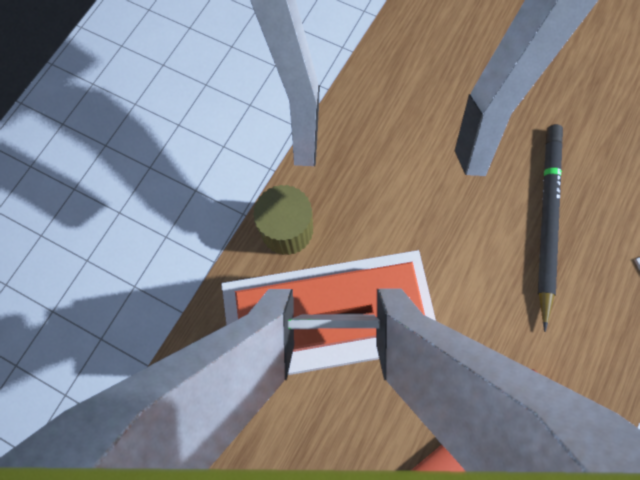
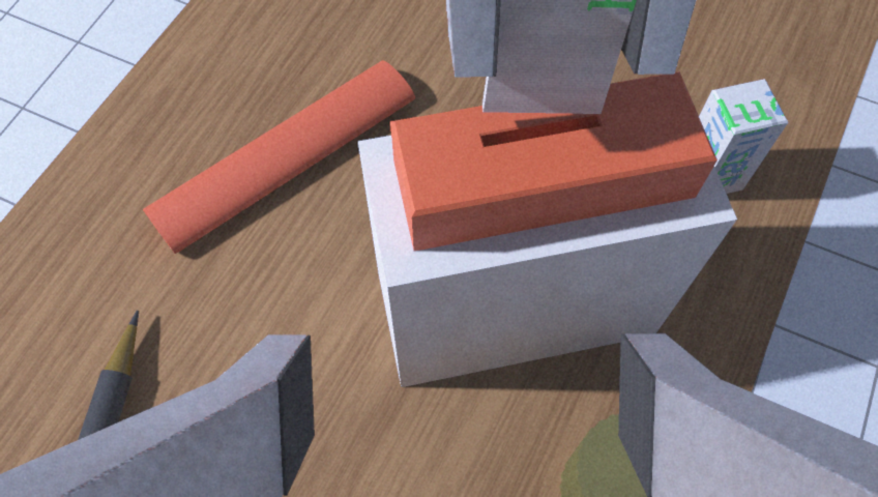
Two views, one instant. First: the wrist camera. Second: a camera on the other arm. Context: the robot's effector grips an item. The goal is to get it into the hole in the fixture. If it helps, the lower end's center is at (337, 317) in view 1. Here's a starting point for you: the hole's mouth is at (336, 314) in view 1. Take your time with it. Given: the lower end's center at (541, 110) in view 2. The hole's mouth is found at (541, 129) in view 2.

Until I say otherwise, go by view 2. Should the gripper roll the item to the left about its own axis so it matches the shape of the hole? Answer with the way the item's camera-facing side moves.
No
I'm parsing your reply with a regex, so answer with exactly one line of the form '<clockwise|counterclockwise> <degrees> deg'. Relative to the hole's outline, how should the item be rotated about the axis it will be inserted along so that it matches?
counterclockwise 10 deg
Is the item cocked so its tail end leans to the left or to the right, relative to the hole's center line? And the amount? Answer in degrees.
1° right
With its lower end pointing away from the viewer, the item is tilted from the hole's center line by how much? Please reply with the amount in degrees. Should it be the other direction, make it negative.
-10
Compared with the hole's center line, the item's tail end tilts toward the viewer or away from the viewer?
Away
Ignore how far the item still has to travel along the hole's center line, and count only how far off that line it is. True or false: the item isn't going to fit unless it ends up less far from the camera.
True
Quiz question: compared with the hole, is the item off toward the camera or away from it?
Away from it
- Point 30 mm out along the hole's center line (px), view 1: (339, 301)
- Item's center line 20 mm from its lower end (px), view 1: (335, 321)
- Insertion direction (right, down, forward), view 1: [0.01, 0.28, 0.96]
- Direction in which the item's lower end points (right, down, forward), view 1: [0.07, 0.11, 0.99]
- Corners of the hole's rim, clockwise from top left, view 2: (481, 134), (596, 114), (600, 125), (484, 146)
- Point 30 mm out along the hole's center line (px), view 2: (561, 31)
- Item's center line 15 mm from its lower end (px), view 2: (554, 52)
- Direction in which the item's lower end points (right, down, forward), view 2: [-0.06, 0.58, 0.81]
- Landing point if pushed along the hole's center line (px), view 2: (538, 123)
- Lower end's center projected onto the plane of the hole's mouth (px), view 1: (337, 319)
